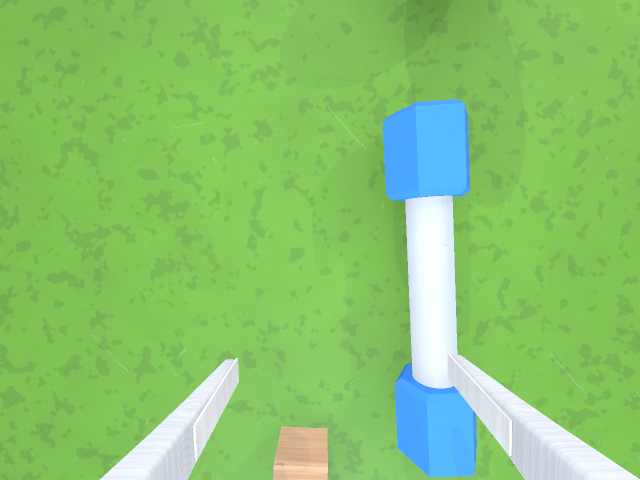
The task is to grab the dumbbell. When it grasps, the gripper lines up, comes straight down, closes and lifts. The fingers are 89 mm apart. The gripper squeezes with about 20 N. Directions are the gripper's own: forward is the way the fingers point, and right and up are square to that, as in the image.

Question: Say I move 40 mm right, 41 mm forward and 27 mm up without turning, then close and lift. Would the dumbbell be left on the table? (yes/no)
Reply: no

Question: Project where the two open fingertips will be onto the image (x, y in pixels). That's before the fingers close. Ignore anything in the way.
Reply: (328, 283) and (488, 279)
